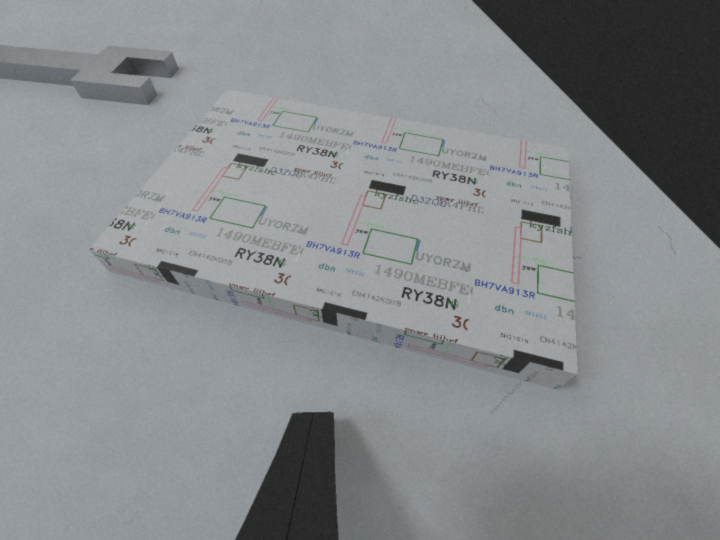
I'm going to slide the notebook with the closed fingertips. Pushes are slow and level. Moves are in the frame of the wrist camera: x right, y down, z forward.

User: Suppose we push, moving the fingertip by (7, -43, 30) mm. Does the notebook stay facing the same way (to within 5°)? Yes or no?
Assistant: Yes
